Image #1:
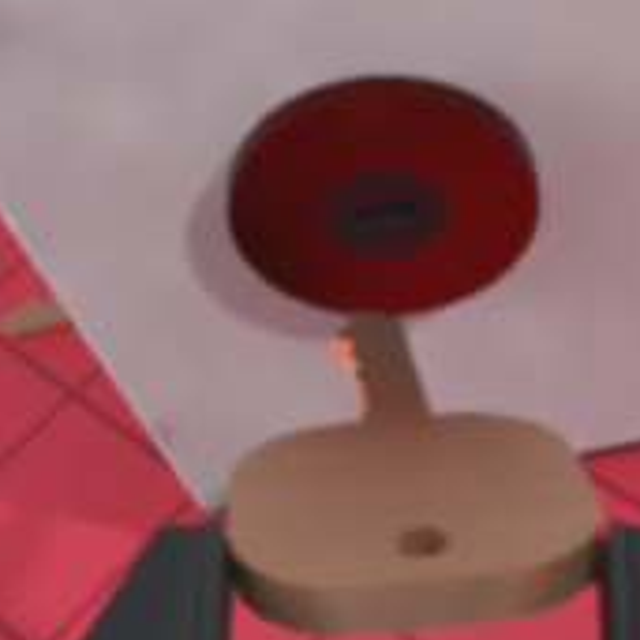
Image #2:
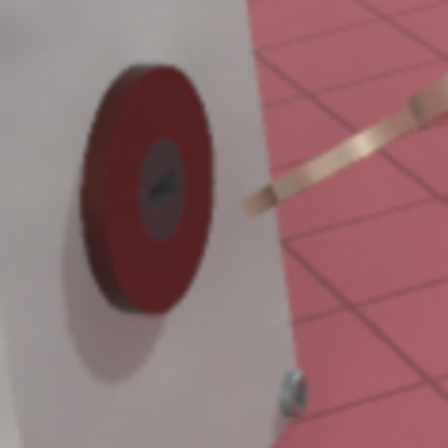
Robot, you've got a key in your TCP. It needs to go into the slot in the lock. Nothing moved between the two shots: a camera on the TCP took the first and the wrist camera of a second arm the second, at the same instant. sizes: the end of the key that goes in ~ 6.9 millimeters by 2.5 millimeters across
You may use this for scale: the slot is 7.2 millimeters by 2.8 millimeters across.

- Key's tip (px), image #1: (362, 325)
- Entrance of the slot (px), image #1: (384, 215)
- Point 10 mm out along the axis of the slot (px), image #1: (387, 290)
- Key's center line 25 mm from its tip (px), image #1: (390, 433)
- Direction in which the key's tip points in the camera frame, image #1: [-0.12, -0.26, 0.96]
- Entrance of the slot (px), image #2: (162, 189)
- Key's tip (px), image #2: (247, 209)
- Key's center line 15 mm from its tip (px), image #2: (347, 153)
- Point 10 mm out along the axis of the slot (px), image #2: (233, 193)
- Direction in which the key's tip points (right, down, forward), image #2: [-0.79, 0.50, 0.34]
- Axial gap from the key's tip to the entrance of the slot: 13 mm
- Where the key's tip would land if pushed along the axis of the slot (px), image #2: (153, 203)
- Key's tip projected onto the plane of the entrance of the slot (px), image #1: (360, 225)

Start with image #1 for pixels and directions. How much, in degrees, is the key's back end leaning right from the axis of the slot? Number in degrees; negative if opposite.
5

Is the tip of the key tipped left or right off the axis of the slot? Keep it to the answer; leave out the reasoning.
Left

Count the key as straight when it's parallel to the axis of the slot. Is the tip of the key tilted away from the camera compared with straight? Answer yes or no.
yes

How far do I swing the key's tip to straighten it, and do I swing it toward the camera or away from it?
29°, toward the camera

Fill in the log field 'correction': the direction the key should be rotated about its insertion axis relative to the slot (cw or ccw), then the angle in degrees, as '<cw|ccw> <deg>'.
ccw 15

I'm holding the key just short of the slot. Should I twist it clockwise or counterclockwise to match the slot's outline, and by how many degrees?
Counterclockwise, 15 degrees.
